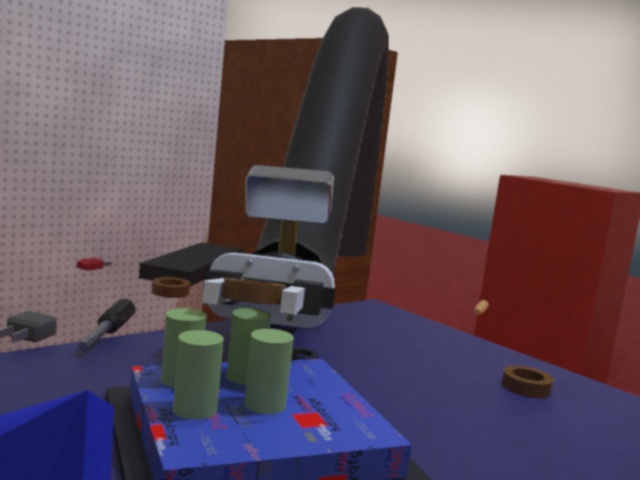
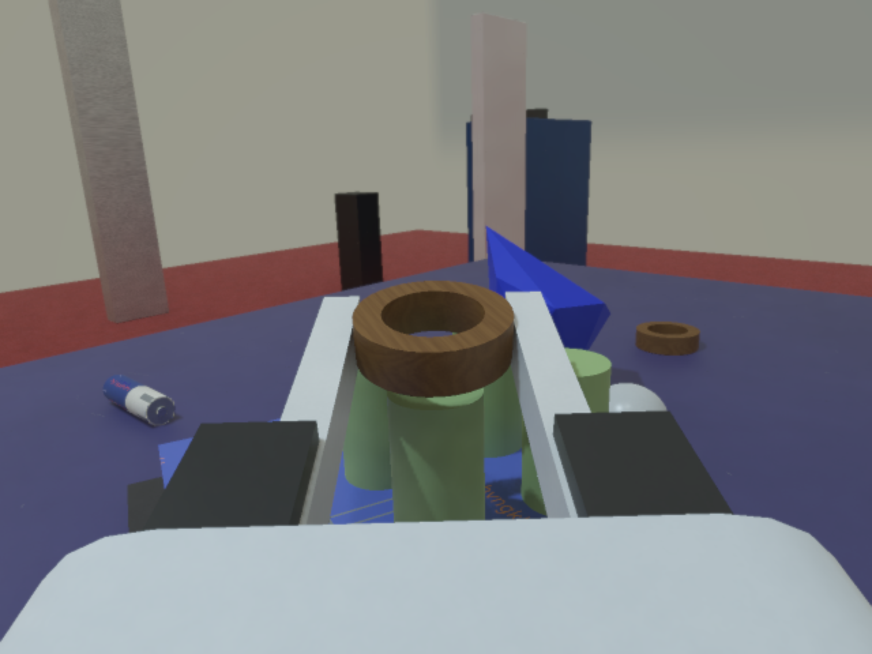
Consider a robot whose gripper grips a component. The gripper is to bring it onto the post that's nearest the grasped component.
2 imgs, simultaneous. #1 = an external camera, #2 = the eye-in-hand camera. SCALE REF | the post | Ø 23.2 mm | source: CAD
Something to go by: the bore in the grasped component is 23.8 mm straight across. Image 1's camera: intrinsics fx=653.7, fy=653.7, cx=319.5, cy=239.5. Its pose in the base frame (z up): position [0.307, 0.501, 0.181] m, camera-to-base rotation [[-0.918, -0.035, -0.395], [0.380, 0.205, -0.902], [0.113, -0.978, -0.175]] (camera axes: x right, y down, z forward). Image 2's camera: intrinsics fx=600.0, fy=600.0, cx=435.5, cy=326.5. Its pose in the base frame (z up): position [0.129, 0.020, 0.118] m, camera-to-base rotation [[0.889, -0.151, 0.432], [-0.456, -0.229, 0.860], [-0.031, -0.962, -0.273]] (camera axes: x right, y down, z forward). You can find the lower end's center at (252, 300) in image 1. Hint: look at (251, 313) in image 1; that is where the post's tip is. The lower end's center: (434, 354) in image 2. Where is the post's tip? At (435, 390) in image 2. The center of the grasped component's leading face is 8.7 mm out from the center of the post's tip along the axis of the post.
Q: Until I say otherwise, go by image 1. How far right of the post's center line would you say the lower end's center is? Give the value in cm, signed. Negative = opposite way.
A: 0.0

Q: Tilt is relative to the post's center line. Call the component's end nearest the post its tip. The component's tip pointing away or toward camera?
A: toward

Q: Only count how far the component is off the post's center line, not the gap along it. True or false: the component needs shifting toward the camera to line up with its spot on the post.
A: False

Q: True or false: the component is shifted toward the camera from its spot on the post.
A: True

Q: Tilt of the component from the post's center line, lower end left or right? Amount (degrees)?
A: Left, 1.3°
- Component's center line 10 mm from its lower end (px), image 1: (254, 283)
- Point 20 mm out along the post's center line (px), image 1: (255, 281)
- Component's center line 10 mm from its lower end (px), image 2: (433, 316)
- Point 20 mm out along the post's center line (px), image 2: (432, 309)
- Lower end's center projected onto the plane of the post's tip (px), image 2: (435, 388)
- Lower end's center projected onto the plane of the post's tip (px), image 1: (251, 314)
